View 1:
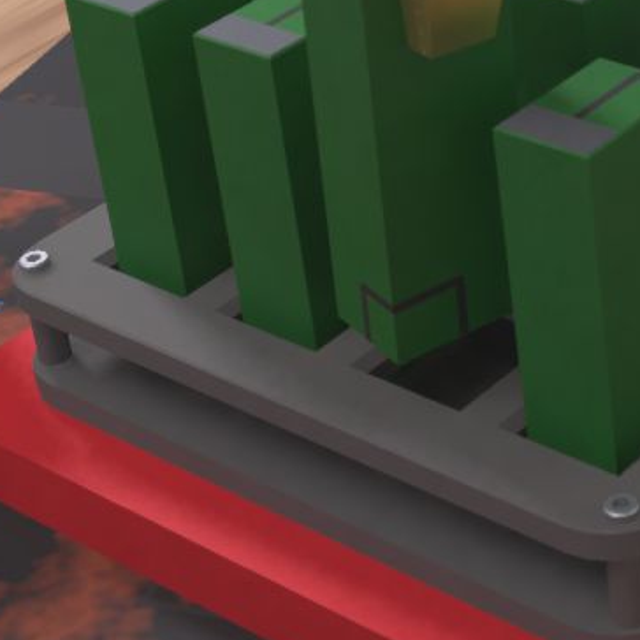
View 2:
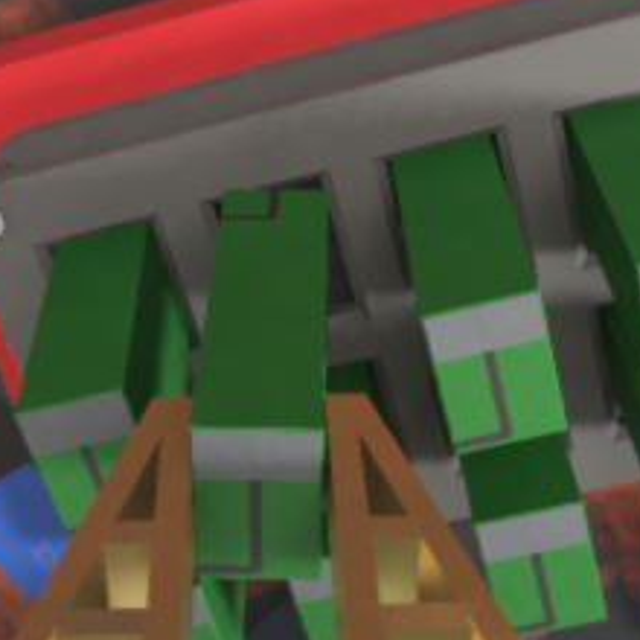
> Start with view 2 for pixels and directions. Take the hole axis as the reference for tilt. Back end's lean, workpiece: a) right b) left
b
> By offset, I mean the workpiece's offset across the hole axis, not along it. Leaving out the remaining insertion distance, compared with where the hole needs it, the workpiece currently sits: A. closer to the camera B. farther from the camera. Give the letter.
A
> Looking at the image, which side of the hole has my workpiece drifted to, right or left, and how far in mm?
Left, 1.4 mm
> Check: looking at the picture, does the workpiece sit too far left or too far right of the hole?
Too far left
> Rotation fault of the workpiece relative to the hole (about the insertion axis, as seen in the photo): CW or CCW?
CW
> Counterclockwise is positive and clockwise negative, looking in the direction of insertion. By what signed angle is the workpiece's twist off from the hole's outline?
-15°
